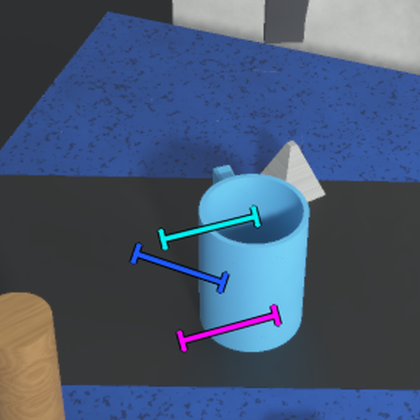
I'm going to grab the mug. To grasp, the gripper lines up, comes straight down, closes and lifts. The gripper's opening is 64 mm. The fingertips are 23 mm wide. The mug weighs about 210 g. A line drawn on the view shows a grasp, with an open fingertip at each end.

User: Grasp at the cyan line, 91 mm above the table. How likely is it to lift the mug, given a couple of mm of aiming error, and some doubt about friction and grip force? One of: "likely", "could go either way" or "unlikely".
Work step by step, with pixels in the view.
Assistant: Open fingertips: (163, 239) and (255, 216)
Way in: clear.
The fingers overlap it by 8 mm from their tips.
Width at the pads: 5 mm
Once gripped, the pads press on it about 10° from head-on.
Weight: about 210 g
Center of mass: (248, 263), 34 mm horizontally from the middle of where it's gripped
The pads can hold that.
Answer: likely
